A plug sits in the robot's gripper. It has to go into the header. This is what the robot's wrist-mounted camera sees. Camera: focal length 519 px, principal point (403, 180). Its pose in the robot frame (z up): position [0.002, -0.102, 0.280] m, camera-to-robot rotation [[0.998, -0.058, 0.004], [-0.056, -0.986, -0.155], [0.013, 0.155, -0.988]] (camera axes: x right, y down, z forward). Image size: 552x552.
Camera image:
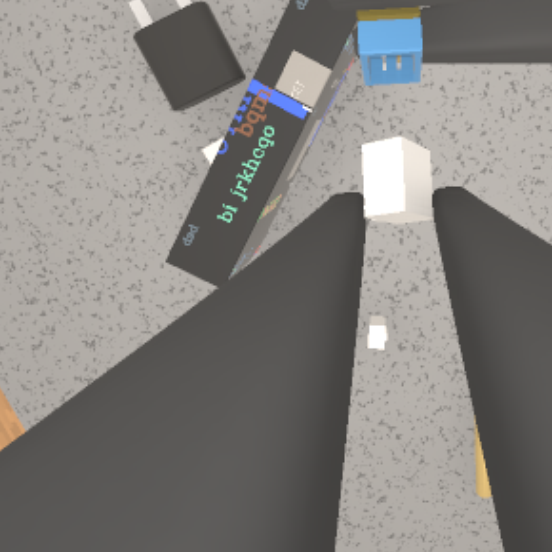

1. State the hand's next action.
Twist the plug 28° clockwise, as seen from its back end. Then slide it straight in.
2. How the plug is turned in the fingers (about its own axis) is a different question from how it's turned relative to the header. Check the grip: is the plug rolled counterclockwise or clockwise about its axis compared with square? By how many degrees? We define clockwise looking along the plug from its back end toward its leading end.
counterclockwise, 28°
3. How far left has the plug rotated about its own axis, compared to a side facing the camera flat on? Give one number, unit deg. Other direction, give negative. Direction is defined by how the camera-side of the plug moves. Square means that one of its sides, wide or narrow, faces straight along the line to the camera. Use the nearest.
+28
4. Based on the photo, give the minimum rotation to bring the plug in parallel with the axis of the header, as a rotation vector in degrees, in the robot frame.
[0, 0, 0]
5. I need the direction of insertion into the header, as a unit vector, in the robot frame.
[0.00, 0.93, -0.37]
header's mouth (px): (391, 69)
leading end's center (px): (396, 146)
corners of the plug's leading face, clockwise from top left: (361, 143), (401, 135), (429, 149), (393, 156)
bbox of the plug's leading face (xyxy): [361, 135, 429, 156]
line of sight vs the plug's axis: 74°
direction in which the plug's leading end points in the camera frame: [-0.06, -0.97, 0.22]
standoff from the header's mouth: 16 mm
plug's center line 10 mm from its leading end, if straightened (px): (399, 196)
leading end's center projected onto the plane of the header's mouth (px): (392, 68)
